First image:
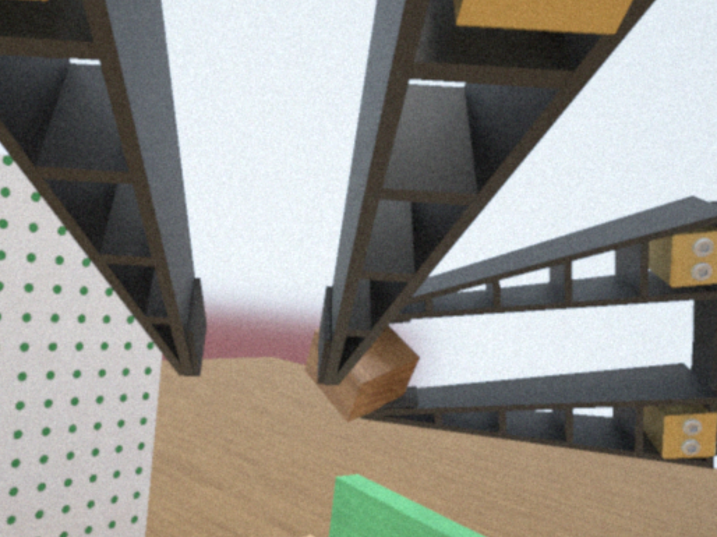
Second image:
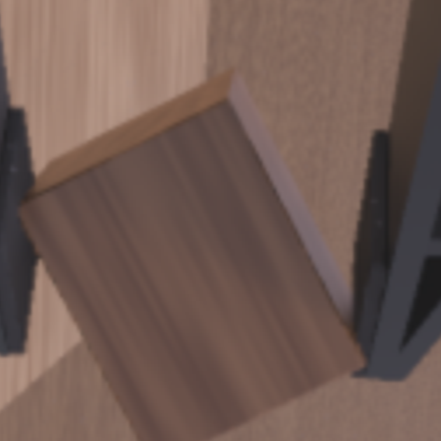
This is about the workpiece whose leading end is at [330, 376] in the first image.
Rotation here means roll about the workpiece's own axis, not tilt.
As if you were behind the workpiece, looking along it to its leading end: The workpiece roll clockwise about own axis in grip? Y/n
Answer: No
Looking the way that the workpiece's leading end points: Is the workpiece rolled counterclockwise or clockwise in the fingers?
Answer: Counterclockwise
